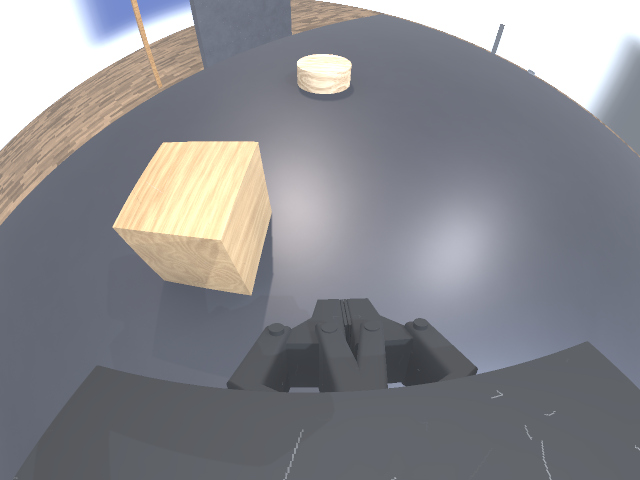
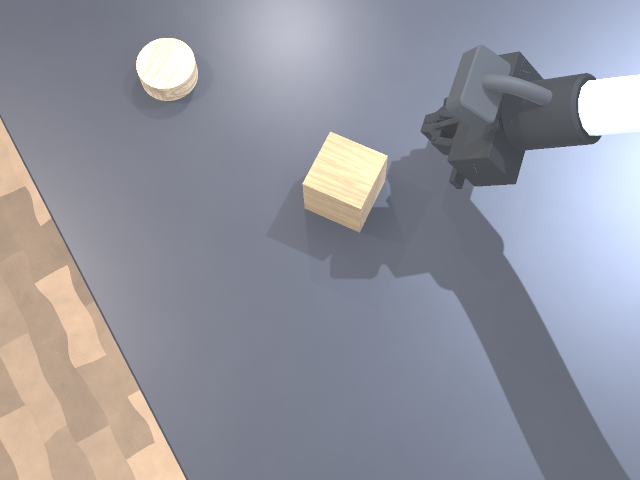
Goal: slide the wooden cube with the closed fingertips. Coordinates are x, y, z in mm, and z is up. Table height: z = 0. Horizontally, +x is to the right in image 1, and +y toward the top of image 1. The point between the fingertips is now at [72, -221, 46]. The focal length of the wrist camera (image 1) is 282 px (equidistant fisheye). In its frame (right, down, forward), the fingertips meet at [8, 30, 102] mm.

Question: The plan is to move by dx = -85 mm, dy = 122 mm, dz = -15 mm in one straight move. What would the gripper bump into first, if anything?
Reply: The wooden cube

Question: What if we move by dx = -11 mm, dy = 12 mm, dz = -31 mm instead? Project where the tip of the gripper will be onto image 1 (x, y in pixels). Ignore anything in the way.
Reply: [314, 314]

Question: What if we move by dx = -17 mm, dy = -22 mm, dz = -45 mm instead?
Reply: [302, 384]
